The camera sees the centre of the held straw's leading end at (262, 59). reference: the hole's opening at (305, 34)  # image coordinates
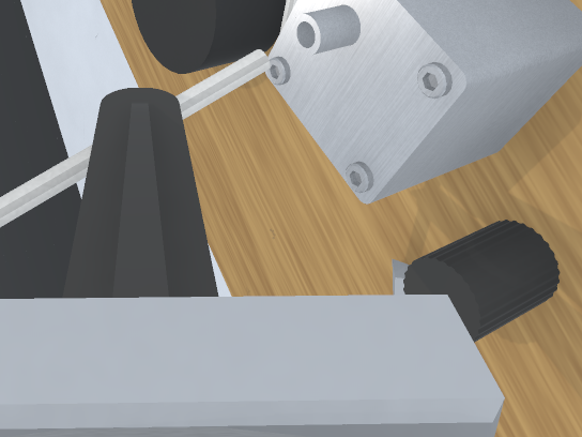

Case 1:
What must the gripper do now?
Swing the held straw's back end 15° up in the image and 10° towards the camera, pivoting on its tip. Shift the held straw 2.8 mm up in the image and 1.6 mm towards the camera. Then guide it straight in.

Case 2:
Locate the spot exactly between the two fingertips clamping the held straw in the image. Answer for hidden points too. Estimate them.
(140, 123)

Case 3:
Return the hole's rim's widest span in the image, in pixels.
27 px

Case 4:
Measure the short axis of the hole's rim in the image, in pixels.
18 px

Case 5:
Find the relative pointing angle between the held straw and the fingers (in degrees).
62°

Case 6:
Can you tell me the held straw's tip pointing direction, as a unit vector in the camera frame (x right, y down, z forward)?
[0.83, -0.47, 0.31]

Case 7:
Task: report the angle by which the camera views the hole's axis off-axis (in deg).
49°

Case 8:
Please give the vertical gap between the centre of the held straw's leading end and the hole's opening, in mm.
11.2 mm

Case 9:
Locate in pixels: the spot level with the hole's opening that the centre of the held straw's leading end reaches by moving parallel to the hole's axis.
(303, 49)

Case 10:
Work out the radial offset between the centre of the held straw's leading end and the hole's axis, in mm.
3.3 mm
